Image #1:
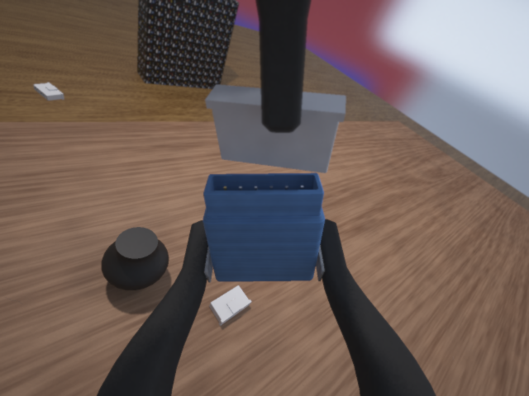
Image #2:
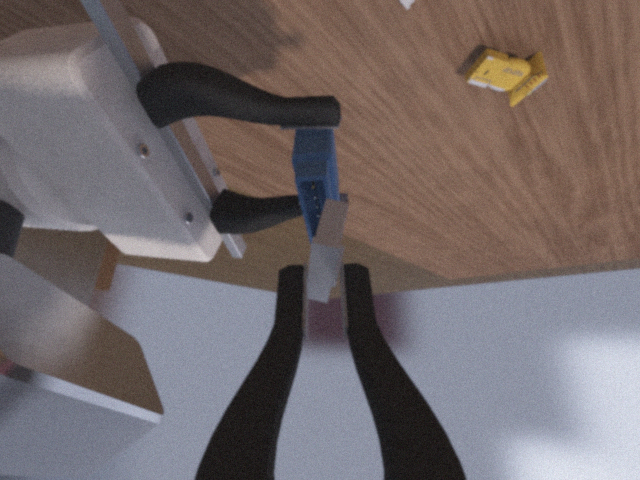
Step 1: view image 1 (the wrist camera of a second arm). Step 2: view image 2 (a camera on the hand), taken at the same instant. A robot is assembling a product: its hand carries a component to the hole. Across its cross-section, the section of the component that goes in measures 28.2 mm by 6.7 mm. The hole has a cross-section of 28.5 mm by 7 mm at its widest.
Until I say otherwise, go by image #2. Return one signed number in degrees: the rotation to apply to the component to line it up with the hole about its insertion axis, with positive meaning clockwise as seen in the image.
-13
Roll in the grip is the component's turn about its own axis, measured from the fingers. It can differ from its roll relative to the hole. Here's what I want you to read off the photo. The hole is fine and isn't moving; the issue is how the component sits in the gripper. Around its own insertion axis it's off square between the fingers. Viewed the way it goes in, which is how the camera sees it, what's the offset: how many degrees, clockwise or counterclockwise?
6 degrees clockwise
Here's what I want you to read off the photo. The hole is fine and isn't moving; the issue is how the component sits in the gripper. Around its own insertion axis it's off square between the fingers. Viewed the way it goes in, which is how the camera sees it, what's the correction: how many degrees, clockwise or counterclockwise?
6 degrees counterclockwise
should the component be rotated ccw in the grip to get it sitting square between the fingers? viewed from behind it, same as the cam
yes
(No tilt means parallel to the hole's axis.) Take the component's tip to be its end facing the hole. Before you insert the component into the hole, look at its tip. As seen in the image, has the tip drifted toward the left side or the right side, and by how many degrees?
The right side, 11 degrees
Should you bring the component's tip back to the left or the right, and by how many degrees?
The left, 11°
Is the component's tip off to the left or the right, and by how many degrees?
The right, 11°
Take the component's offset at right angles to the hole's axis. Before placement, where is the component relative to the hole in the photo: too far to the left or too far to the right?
It's too far to the right.
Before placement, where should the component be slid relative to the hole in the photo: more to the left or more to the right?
It should be slid more to the left.
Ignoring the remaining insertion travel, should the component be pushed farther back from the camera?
No.
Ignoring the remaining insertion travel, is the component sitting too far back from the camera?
Yes.
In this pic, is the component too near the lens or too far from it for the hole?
Too far
